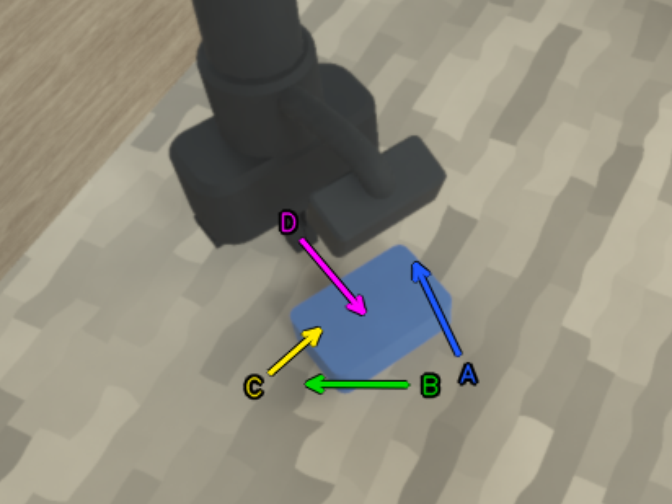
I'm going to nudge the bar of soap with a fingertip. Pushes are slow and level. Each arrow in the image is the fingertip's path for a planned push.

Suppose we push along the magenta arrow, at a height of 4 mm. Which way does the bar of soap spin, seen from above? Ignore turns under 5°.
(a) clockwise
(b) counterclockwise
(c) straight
c
